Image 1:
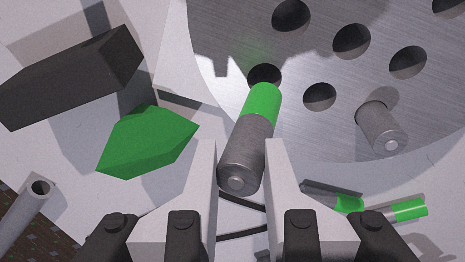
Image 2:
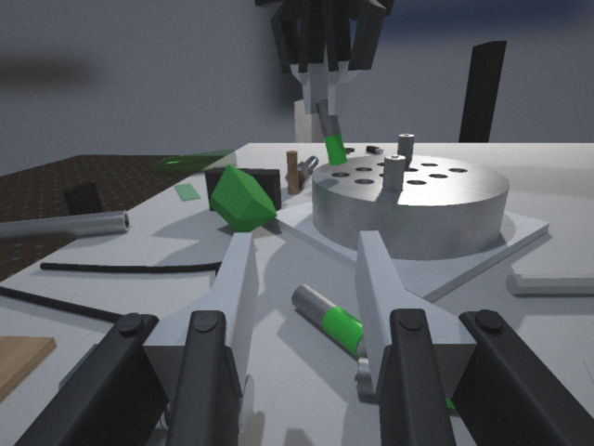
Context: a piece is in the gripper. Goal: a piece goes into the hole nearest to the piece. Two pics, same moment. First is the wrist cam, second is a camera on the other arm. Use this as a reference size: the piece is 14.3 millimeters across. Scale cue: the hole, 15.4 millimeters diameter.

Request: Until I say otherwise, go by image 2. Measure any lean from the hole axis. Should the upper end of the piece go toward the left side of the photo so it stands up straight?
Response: No
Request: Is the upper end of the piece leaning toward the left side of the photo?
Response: Yes
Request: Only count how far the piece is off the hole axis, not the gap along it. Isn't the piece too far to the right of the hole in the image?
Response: No
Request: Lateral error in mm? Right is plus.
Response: -1.6 mm
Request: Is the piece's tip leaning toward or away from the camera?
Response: It's leaning toward the camera.
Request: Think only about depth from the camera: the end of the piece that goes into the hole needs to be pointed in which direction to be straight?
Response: Away from the camera
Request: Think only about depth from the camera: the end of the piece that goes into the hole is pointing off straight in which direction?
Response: Toward the camera
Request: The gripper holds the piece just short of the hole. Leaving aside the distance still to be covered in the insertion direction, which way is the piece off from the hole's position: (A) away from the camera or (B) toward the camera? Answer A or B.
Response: B
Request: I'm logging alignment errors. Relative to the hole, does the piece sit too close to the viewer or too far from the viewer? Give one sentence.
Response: It sits too close to the viewer.
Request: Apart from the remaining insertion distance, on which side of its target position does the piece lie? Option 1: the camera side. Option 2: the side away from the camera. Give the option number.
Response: 1
